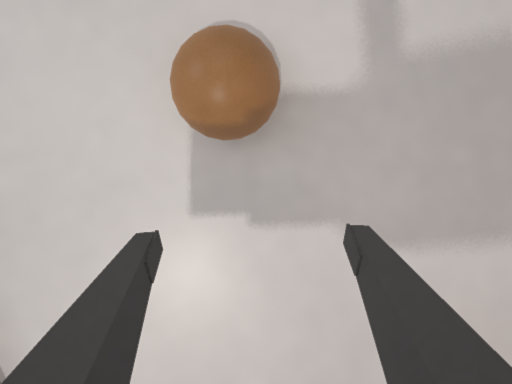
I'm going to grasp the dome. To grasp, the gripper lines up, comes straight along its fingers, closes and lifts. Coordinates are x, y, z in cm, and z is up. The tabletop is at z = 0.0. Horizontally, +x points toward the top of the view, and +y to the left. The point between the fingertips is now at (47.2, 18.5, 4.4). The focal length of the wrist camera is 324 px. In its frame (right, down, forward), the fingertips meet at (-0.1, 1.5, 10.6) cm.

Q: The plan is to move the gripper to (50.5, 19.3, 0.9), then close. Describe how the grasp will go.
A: A finger catches its edge, and pushes it aside.

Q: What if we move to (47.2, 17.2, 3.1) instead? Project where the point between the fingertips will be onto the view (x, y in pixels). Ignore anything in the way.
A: (286, 226)

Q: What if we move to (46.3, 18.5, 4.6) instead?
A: (253, 262)

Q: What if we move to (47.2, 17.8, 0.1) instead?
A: (266, 208)

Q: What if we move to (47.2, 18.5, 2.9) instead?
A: (252, 224)
